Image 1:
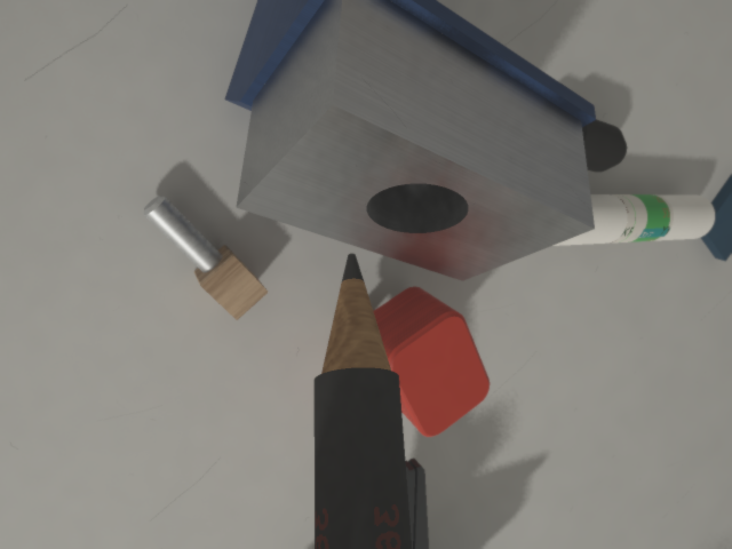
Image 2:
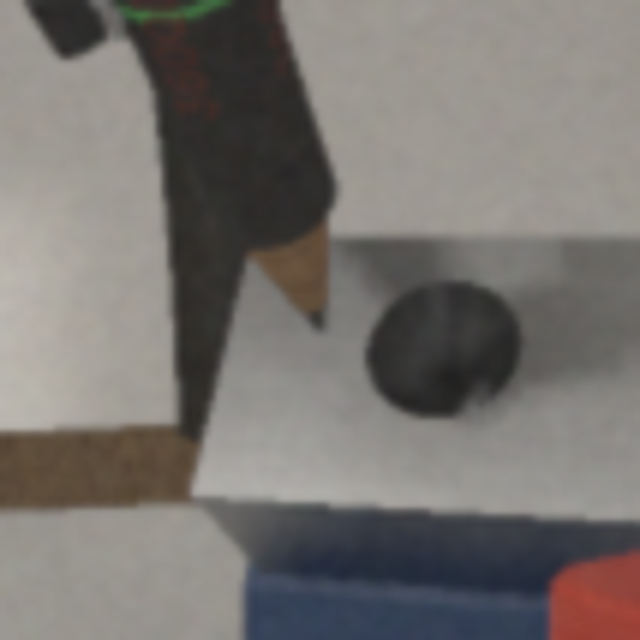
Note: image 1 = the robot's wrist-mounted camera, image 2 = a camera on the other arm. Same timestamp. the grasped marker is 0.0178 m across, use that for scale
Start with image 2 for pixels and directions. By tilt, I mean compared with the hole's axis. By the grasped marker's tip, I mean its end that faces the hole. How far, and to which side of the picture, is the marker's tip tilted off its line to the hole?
5° to the left
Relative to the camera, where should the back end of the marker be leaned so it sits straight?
Toward the camera
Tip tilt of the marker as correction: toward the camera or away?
As correction, the tip should be tilted 3° away from the camera.
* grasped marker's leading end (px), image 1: (351, 255)
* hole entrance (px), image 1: (417, 210)
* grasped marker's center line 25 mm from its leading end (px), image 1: (355, 359)
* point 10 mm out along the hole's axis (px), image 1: (416, 247)
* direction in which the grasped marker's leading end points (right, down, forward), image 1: [-0.05, -0.90, 0.42]
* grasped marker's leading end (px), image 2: (320, 327)
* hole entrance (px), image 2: (443, 347)
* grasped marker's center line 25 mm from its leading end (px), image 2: (280, 219)
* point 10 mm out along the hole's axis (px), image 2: (429, 314)
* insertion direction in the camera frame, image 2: [0.34, 0.42, 0.84]
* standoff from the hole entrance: 15 mm
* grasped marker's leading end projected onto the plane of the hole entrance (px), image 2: (347, 375)
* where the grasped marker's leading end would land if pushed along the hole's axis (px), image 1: (355, 200)
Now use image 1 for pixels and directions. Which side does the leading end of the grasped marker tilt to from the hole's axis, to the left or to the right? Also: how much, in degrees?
5 degrees left
